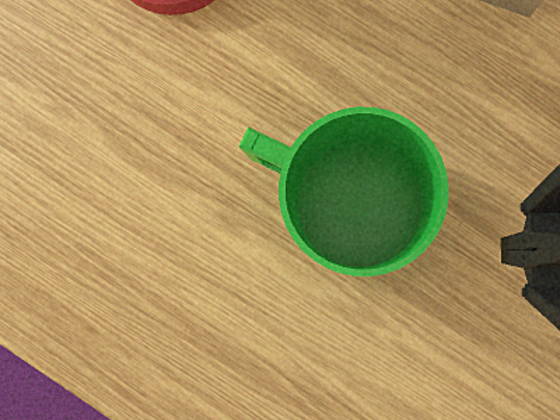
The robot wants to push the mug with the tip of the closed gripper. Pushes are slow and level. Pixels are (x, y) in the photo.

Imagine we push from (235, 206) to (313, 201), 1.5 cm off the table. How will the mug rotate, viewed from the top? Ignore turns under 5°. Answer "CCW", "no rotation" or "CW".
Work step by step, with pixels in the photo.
In the photo, it goes mostly right.
The center of mass is at (352, 195).
The push's line passes through the center of mass.
Pushing right, through the center of mass, slides it with almost no turn.
Answer: no rotation
